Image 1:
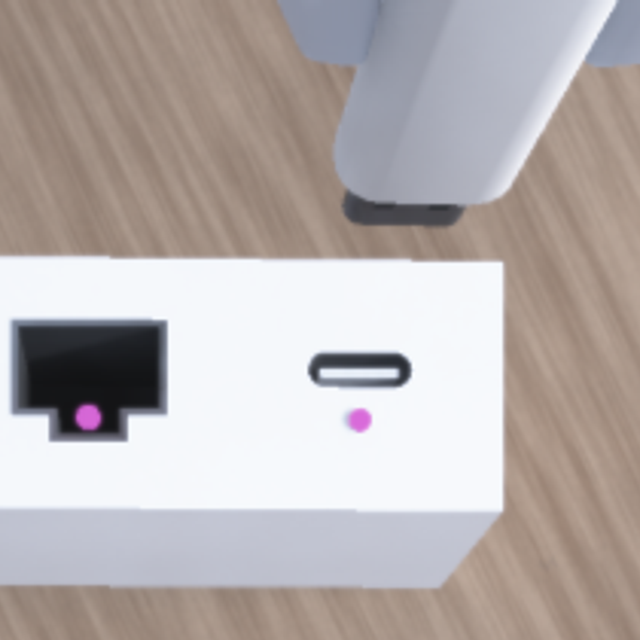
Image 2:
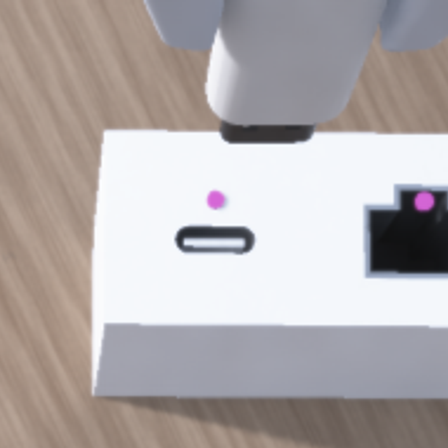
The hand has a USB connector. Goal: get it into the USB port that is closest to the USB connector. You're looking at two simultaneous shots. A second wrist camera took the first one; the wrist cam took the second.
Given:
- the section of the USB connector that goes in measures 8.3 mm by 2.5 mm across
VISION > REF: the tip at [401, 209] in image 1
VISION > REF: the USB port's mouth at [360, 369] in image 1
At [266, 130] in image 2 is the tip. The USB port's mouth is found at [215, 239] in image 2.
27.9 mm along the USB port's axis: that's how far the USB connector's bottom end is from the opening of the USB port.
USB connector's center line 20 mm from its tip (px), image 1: [474, 48]
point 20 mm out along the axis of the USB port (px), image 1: [395, 273]
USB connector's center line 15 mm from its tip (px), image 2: [292, 37]
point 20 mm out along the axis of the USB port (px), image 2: [243, 157]
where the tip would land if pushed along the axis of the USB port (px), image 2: [222, 250]
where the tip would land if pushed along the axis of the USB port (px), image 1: [351, 355]

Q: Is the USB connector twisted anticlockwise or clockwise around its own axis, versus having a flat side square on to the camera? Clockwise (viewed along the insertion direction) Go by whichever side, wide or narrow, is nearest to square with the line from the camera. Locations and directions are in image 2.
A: anticlockwise

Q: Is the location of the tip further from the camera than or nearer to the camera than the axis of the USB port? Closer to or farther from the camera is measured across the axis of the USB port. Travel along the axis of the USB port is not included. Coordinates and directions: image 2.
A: nearer

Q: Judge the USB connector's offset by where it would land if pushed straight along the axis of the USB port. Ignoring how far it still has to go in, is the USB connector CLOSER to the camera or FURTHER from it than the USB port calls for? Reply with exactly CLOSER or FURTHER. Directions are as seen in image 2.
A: CLOSER

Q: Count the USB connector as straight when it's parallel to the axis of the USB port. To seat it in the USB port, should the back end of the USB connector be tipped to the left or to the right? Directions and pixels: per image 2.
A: right
